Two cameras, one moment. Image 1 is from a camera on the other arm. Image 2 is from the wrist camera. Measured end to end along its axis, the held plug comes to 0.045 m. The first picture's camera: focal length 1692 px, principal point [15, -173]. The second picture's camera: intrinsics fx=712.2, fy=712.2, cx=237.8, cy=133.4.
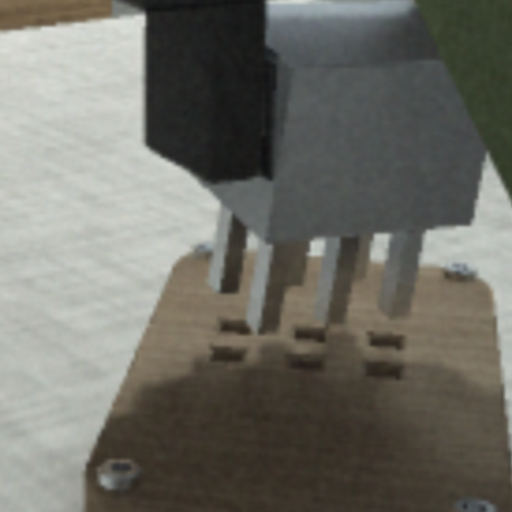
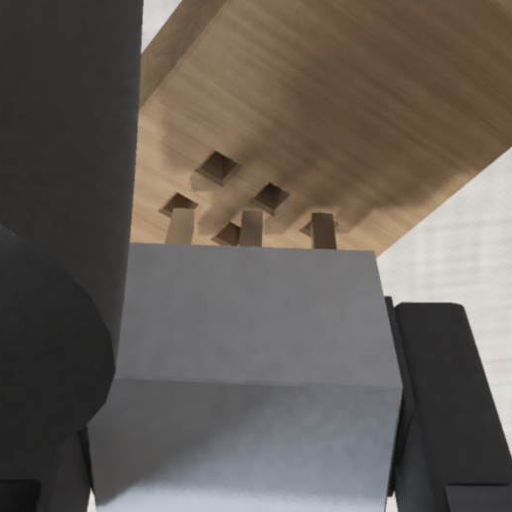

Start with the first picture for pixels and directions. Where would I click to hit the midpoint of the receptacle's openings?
[306, 347]

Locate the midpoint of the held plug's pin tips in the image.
[307, 300]

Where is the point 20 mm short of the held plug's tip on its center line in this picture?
[328, 182]

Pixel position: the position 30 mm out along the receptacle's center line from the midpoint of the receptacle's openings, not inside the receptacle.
[310, 159]

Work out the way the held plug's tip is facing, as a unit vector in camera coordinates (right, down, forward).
[-0.12, 0.97, 0.23]

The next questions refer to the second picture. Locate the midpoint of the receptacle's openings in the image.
[252, 218]

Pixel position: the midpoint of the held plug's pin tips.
[252, 248]

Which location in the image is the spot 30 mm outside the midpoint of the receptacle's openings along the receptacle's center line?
[253, 352]

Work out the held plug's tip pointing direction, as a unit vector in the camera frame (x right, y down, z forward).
[0.05, -0.43, 0.90]

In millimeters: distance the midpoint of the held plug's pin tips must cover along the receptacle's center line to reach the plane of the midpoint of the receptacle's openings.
7.6 mm

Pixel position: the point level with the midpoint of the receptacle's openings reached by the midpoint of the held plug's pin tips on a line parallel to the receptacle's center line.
[251, 219]

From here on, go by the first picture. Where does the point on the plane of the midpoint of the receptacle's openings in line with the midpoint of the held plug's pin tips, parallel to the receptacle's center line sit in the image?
[306, 347]

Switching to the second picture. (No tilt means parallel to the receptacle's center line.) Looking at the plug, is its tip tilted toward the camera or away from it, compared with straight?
away

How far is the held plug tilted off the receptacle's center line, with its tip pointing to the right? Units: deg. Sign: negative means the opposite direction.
2

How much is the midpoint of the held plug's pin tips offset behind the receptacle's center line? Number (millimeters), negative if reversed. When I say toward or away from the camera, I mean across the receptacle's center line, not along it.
0.1

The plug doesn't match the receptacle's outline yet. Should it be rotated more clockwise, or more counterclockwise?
It should be rotated more clockwise.

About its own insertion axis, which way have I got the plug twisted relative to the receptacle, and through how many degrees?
Counterclockwise, through 37 degrees.

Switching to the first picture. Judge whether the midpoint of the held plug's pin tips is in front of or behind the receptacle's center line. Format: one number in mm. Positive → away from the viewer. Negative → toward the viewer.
0.1
